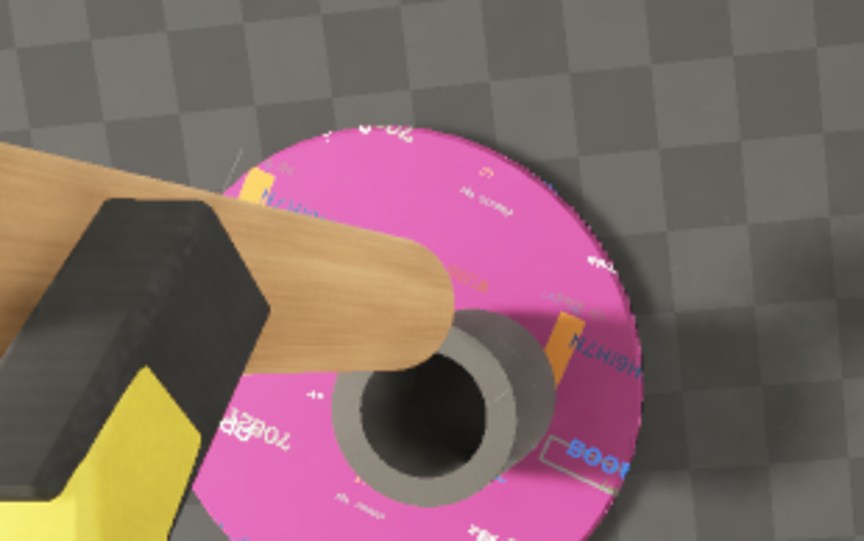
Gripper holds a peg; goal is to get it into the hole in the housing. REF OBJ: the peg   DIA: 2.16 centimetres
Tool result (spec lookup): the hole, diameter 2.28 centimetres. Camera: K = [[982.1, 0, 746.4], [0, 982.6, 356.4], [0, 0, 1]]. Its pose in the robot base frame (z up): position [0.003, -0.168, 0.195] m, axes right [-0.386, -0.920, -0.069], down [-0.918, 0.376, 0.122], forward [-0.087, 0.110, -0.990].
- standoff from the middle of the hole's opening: 9 mm
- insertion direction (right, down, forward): [0.07, -0.12, 0.99]
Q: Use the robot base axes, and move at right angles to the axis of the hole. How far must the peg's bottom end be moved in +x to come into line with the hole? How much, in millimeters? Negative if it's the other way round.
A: -18
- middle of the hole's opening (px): (423, 414)
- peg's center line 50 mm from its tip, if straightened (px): (213, 335)
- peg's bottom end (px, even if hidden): (398, 304)
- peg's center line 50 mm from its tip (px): (176, 281)
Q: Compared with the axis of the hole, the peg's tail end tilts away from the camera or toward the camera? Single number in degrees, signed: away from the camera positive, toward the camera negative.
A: +3
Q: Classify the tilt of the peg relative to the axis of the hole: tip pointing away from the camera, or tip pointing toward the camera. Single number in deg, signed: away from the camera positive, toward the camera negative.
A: -3
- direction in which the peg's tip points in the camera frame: [0.15, 0.00, 0.99]
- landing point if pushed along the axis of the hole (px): (419, 300)
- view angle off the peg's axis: 29 deg
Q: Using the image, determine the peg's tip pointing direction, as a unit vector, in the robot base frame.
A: [-0.14, -0.03, -0.99]
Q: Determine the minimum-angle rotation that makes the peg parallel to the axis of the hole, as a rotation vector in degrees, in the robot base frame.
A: [2, -8, 0]
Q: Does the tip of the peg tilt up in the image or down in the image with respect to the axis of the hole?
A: down
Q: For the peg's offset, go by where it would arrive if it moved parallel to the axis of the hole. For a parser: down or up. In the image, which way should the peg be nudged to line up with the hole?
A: down
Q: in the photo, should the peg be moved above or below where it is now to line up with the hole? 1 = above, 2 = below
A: 2
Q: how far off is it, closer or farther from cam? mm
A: closer, 6 mm
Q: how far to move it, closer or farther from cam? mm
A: farther, 6 mm
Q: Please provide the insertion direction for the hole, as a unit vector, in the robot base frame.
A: [0.00, 0.00, -1.00]
